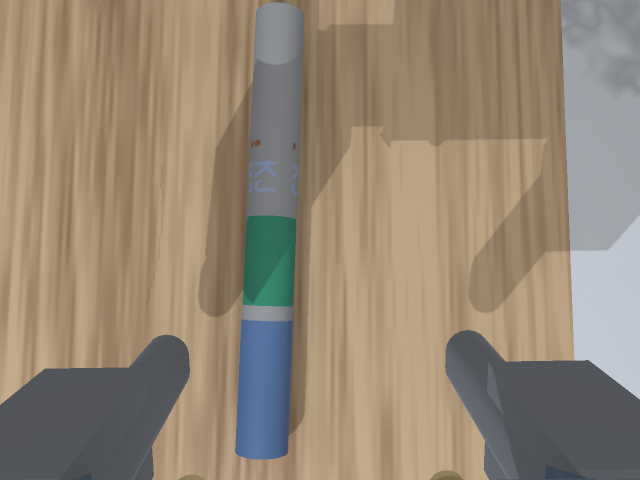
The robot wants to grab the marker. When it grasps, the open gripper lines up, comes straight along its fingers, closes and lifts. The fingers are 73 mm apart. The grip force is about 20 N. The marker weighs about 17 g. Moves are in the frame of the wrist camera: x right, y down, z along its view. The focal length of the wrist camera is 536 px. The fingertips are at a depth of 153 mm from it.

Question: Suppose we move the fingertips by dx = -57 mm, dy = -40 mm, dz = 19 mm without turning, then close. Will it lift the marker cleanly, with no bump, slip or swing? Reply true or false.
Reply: false
